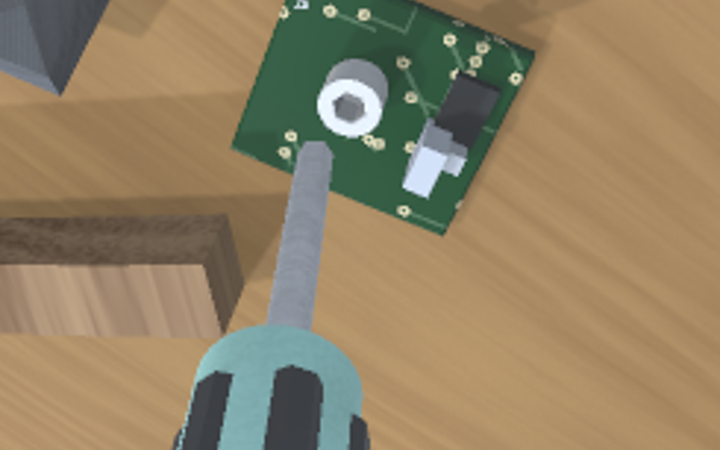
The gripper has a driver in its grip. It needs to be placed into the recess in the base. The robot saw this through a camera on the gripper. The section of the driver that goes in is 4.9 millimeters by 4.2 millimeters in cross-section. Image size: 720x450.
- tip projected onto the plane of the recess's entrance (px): (335, 103)
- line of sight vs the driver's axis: 28°

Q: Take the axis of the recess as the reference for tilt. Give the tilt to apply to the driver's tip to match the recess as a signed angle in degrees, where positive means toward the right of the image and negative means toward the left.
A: +6°

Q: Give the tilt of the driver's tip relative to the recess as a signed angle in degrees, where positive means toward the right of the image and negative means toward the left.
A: -6°

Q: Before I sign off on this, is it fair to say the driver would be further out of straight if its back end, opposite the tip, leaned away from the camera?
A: No

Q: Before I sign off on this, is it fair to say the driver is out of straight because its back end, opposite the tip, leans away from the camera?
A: No
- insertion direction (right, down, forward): [0.13, -0.43, 0.90]

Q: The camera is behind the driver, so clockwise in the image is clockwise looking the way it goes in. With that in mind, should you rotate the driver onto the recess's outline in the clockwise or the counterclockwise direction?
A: Rotate it in the clockwise direction.

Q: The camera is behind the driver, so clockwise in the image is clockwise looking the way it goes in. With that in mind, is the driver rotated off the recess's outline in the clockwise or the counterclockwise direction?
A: It's rotated off in the counterclockwise direction.
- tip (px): (315, 153)
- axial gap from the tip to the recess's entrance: 14.8 mm
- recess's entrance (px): (349, 108)
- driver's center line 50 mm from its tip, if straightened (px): (218, 400)
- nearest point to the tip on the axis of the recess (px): (330, 159)
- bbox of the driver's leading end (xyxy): [298, 139, 332, 167]
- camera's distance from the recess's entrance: 17.3 cm
